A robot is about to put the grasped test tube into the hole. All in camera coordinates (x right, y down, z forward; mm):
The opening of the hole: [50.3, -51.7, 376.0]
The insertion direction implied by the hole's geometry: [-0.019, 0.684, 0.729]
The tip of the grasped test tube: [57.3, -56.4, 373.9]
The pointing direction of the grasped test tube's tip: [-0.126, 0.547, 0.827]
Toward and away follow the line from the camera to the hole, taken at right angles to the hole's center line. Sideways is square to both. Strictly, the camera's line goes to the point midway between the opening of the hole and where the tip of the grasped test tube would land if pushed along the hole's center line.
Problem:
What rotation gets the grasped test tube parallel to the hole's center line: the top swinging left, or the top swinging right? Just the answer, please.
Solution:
left
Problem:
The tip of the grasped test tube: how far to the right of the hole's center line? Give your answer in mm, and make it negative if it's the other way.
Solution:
6.4
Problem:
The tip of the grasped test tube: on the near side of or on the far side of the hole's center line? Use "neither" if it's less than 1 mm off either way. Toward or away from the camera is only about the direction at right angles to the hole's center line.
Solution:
far side
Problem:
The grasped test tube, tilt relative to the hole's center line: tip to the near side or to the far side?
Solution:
far side
